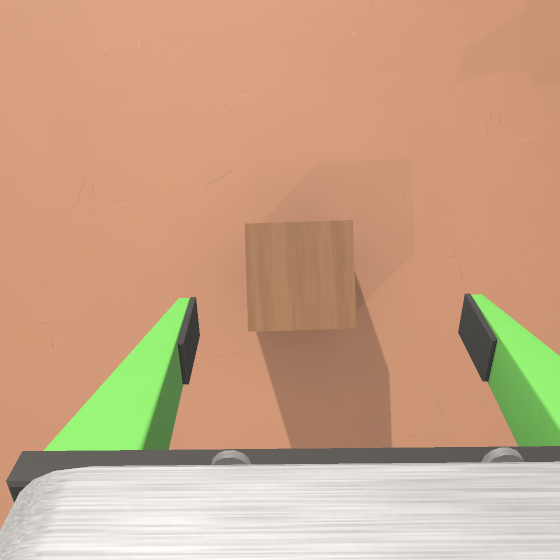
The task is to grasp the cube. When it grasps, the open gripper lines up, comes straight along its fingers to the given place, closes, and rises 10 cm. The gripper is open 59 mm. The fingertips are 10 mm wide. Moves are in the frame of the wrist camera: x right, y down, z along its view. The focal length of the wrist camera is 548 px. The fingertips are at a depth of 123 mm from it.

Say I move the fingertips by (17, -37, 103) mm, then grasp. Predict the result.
A finger hits the cube on the way in.

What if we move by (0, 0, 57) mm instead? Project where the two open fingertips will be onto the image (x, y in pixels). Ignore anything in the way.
(224, 304) and (403, 302)

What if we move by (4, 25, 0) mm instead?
(216, 425) and (479, 423)

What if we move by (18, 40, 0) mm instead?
(280, 494) and (543, 492)

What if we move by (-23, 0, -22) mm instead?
(54, 324) and (373, 320)

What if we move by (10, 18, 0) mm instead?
(242, 397) and (505, 394)

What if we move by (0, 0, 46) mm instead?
(220, 306) and (411, 304)

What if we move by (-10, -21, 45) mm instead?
(187, 238) and (379, 236)

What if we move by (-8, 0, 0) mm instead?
(163, 316) and (426, 313)
